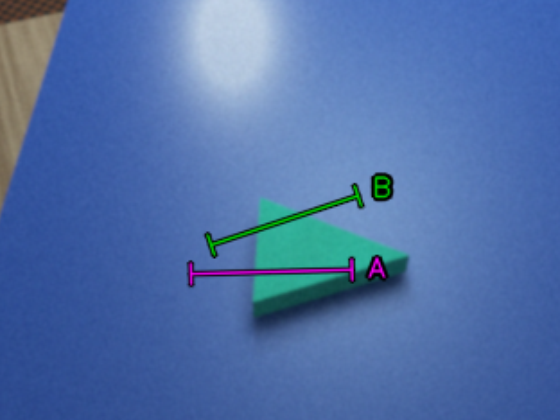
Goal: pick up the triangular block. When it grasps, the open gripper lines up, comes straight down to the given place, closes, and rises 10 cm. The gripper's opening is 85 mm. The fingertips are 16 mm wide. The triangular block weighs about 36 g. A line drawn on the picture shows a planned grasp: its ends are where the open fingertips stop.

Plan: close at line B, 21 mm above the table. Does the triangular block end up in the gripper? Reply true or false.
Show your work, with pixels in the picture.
Open fingertips: [211, 244] and [357, 195]
Way in: clear.
Between the pads: nothing. They close 6 mm short of it.
Answer: false
